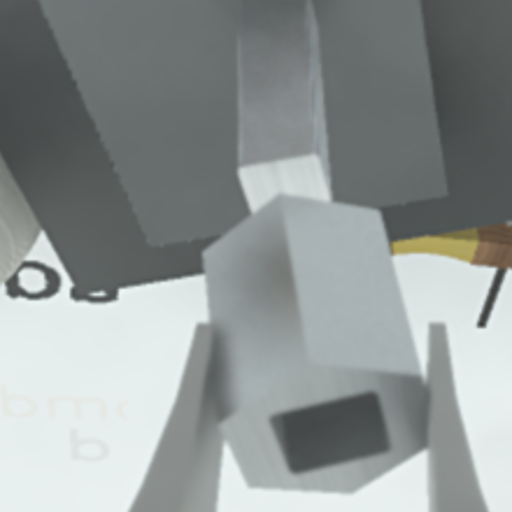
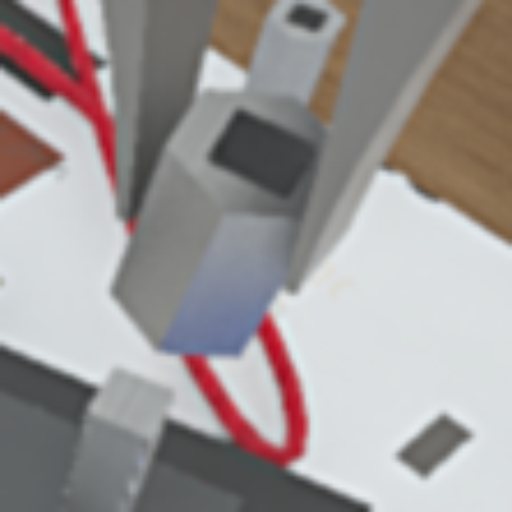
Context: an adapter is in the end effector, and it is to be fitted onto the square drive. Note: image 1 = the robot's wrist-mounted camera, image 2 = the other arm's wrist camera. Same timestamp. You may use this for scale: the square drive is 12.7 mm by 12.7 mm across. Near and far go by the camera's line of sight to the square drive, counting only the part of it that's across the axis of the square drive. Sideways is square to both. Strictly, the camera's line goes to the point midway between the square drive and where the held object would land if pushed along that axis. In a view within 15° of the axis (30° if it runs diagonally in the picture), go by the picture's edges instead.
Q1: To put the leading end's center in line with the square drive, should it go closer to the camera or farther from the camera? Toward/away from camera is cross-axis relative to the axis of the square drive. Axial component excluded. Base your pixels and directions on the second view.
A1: Closer

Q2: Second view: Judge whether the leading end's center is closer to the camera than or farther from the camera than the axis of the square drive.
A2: Farther

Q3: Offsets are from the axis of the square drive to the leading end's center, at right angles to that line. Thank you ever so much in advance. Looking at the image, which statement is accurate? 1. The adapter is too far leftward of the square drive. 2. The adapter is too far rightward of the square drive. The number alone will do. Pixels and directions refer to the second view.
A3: 2

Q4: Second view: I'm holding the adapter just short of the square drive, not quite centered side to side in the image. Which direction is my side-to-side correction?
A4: Leftward.
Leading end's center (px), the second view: (189, 298)
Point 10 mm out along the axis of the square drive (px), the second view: (144, 363)
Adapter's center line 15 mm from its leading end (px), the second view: (223, 229)
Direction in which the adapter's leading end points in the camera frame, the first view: [-0.18, -0.72, 0.67]

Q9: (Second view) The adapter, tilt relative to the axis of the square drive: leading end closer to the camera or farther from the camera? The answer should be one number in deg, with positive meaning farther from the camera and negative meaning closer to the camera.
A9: 1
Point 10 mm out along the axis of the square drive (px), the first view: (288, 235)
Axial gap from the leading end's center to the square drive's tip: 22.0 mm
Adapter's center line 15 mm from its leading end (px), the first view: (316, 346)
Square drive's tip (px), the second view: (132, 401)
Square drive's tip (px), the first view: (286, 191)
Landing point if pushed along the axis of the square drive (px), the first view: (296, 162)
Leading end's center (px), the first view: (301, 265)
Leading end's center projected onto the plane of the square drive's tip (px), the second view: (157, 387)
